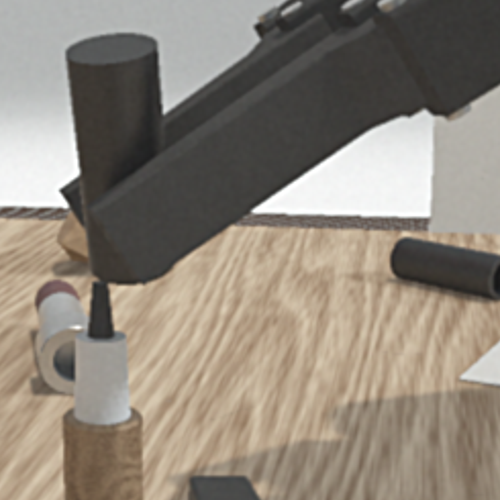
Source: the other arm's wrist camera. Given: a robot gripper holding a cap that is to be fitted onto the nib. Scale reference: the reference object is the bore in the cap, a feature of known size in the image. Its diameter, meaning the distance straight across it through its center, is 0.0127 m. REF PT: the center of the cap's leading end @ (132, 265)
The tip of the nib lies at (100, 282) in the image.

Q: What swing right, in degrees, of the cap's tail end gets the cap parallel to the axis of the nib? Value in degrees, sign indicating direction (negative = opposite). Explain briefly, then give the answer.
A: Leading end at (132, 265)
30 mm back along its center line: (118, 123)
If it were straight, that would be at (130, 111)
The difference has a component of 12.8 px left
At about 5.37 px/mm, that's 12.8 / 5.37 = 2.4 mm
Its tail end leans asin(2.4 / 30) = 5° that way, so its leading end points right
Answer: 5
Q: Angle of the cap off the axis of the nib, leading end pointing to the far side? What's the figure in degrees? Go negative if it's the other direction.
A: 15
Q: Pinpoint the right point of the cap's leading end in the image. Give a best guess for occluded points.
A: (175, 262)
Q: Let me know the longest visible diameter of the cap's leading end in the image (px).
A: 86 px
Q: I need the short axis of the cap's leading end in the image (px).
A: 40 px
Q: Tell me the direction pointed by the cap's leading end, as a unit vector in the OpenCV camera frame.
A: [0.14, 0.88, 0.45]
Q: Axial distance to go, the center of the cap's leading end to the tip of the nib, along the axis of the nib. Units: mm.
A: 2.9 mm
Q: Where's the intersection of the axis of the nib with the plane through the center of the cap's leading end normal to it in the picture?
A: (100, 267)
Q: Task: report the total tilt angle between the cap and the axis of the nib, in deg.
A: 16°
